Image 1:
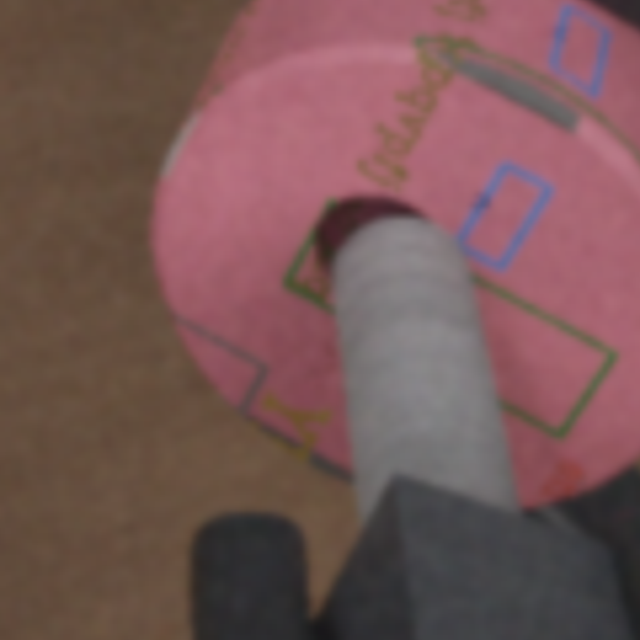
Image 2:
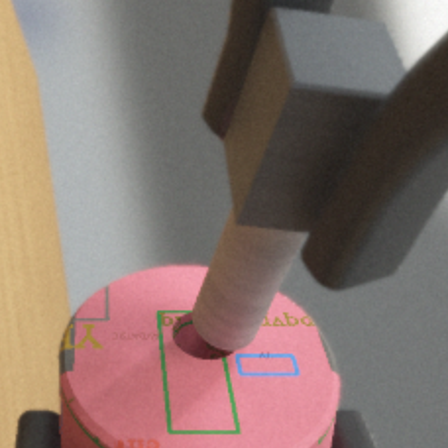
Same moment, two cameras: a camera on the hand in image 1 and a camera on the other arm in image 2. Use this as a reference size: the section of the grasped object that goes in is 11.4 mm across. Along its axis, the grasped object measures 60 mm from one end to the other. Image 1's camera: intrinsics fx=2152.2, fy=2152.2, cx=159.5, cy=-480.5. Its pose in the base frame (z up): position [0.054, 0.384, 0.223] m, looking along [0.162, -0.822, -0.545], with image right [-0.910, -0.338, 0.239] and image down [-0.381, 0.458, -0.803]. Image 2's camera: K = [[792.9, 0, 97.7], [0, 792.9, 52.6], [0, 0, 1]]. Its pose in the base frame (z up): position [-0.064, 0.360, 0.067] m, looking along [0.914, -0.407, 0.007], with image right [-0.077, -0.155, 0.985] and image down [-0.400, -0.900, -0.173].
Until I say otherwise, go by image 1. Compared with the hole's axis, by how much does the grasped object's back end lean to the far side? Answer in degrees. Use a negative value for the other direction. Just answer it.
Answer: -6

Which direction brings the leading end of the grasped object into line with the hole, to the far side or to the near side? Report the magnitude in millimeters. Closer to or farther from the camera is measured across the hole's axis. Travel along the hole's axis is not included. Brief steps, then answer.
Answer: Image 1: tip at x=401, y=277, hole at x=381, y=253
Image 2: tip at x=224, y=320, hole at x=205, y=334
Let g be the gap along the axis, d the offset away from image 1's camera, and s the offset to the right in image 1
s ≈ 2.2 mm
In image 1 it looks 1.2 mm out along the axis: 0.64 g + 0.77 d - 0.01 s = 1.2
In image 2 it looks 2.7 mm out along the axis: 0.73 g - 0.23 d - 0.64 s = 2.7
Solving: g = 4.9 mm, d = -2.4 mm
Final answer: 2.4 mm to the far side

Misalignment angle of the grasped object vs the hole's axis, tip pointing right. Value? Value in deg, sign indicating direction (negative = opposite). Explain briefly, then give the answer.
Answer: Tip at x=401, y=277
30 mm back along its center line: x=446, y=554
If it were straight, that would be at x=317, y=554
The difference has a component of 123.6 px right
At about 14.89 px/mm, that's 123.6 / 14.89 = 8.3 mm
Its back end leans asin(8.3 / 30) = 16° that way, so its tip points left
Final answer: -16
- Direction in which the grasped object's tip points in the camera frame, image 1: [0.00, -0.30, 0.95]
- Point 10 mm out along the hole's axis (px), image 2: x=209, y=288
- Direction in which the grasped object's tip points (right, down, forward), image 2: [-0.15, 0.77, 0.62]
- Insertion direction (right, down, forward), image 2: [0.00, 0.92, 0.40]
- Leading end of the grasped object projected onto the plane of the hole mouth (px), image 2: x=222, y=341
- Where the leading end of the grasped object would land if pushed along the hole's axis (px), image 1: x=412, y=241
